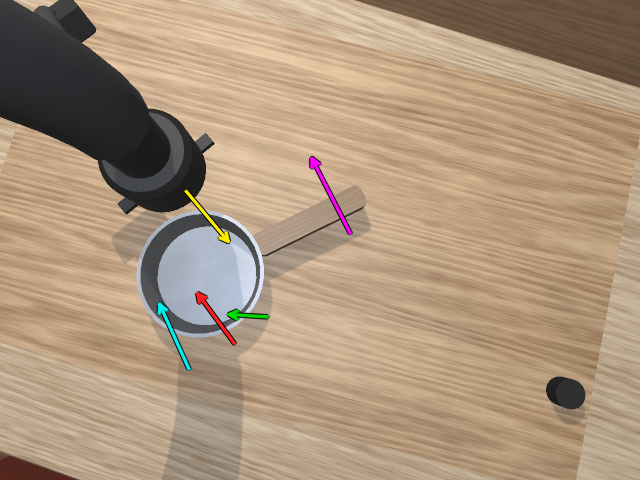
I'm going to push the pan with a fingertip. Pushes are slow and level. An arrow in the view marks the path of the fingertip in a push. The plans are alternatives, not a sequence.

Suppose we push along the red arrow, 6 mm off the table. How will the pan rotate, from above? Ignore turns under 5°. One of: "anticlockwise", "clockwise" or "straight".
clockwise

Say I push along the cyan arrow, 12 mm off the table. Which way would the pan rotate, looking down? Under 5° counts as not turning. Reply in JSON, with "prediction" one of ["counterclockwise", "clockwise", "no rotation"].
{"prediction": "clockwise"}

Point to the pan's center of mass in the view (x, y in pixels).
[215, 269]

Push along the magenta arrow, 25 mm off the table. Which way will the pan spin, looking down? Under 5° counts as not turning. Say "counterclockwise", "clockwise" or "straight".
counterclockwise
